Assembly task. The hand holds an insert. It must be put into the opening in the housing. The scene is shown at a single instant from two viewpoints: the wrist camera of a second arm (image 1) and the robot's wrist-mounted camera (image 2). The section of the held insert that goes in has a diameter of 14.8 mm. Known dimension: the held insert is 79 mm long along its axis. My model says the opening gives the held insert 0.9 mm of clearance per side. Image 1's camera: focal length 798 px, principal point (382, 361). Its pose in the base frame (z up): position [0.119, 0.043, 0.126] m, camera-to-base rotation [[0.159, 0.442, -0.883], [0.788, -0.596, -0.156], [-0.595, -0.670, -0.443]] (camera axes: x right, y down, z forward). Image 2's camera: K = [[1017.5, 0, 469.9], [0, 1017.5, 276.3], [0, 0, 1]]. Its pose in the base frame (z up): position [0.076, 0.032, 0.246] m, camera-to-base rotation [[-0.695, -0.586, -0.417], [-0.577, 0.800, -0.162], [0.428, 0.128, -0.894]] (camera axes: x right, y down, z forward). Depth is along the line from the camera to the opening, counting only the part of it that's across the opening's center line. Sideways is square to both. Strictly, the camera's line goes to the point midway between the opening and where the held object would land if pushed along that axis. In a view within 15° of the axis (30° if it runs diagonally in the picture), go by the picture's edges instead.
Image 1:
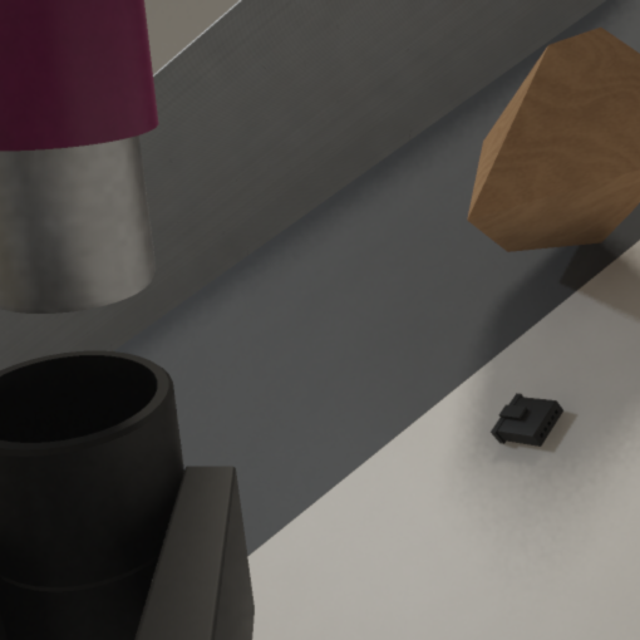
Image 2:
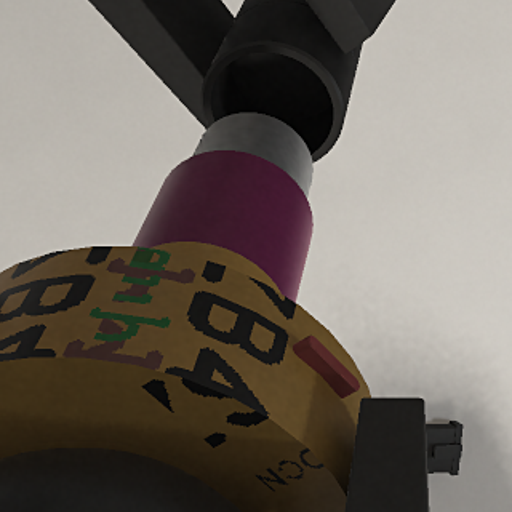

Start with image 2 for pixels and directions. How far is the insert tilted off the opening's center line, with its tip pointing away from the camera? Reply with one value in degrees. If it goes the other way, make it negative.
0

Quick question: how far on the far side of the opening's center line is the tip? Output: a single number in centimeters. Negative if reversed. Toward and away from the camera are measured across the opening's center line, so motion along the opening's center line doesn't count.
0.22
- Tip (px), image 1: (69, 282)
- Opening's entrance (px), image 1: (64, 394)
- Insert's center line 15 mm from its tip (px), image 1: (37, 104)
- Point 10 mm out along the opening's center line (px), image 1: (44, 292)
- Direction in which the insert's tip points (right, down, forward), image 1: [-0.01, 0.89, 0.45]
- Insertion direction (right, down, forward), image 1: [-0.01, 0.89, 0.45]
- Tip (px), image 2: (256, 162)
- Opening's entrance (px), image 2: (272, 109)
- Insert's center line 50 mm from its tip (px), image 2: (153, 444)
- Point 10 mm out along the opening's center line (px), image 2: (259, 145)
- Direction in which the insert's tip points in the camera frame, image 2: [0.01, -0.59, 0.81]
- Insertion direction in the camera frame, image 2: [0.01, -0.59, 0.81]
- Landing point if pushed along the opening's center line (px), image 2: (270, 124)
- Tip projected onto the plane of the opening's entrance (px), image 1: (88, 387)
